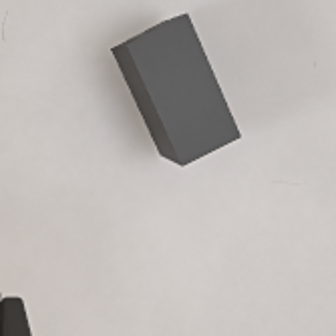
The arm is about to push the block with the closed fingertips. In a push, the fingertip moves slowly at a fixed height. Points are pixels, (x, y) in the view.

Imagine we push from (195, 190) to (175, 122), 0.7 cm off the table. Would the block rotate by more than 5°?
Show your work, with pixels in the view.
In the view, it goes mostly up.
The center of mass is at (172, 90). Projected to the push's height, it's at (165, 90).
The push's line passes through the center of mass.
Pushing up, through the center of mass, slides it with almost no turn.
Answer: No
